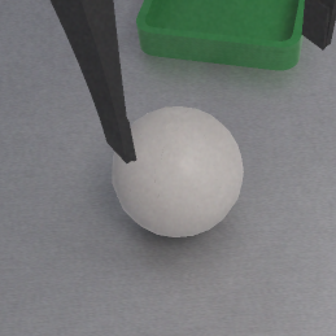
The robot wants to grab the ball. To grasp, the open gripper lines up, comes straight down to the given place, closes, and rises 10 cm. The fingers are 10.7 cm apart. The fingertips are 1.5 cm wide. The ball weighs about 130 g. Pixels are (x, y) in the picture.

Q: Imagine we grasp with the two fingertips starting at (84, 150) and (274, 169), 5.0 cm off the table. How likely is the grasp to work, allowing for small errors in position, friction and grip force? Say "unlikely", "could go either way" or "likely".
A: could go either way
